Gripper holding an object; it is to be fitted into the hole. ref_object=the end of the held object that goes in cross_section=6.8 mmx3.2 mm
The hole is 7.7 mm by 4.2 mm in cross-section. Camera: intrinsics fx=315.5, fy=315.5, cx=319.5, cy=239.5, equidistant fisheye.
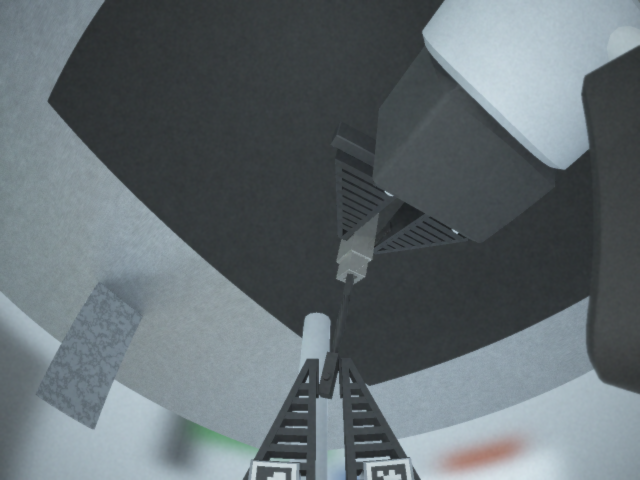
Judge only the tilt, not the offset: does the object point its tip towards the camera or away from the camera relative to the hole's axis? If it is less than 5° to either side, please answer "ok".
ok

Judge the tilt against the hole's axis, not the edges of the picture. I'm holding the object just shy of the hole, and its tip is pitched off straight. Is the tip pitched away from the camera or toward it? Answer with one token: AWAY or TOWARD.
AWAY

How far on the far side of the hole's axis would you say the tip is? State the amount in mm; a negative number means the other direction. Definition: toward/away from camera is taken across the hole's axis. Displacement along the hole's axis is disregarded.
-1.7

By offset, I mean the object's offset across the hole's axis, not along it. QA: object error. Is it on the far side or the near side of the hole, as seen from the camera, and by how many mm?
Near side, 1.7 mm

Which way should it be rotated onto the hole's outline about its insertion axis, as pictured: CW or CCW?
CW

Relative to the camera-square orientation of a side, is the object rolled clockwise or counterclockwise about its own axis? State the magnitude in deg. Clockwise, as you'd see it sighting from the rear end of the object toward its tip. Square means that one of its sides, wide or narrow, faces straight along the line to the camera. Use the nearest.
Can't tell exactly from this view: somewhere between 13° clockwise and 23° counterclockwise. I'd look again from closer, or from another side.

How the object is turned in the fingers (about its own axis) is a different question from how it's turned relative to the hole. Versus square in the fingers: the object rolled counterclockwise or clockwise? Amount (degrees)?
Can't tell exactly from this view: probably between 24° clockwise and 13° counterclockwise. A closer look or another angle would help.

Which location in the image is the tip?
(350, 277)

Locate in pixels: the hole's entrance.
(350, 278)

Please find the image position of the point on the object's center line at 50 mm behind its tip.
(330, 369)

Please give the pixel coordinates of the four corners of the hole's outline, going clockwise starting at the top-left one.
(343, 279), (350, 274), (357, 277), (350, 282)

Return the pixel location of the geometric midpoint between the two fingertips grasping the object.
(328, 361)

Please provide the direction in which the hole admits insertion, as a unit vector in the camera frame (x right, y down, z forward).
[0.22, -0.80, 0.56]

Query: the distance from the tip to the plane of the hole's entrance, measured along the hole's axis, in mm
0.4 mm

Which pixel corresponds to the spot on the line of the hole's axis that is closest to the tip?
(350, 278)

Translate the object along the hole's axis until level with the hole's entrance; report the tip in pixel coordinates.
(350, 276)

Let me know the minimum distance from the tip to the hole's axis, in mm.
1.7 mm
